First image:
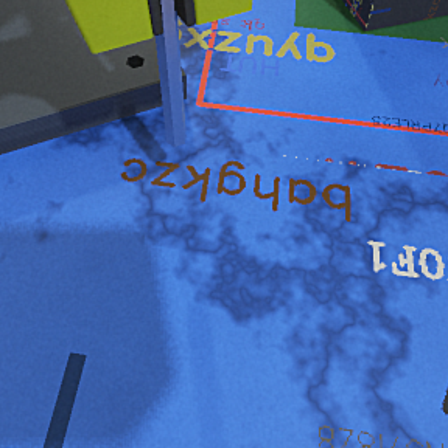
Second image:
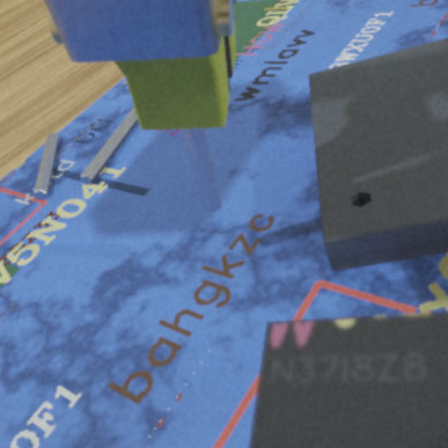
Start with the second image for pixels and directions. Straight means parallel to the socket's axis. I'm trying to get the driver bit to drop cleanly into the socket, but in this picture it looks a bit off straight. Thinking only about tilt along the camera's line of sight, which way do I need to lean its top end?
Away from the camera
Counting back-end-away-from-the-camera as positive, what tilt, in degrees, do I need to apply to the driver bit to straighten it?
2 degrees
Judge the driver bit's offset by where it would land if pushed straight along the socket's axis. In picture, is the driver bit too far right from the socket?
No
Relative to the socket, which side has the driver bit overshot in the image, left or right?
Left
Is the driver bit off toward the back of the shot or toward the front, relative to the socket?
Toward the back
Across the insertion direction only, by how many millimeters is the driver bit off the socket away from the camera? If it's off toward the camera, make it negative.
+7 mm
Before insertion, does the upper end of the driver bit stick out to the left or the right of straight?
right
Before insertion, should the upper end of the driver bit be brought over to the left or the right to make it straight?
left
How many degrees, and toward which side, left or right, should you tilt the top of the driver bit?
8 degrees, left
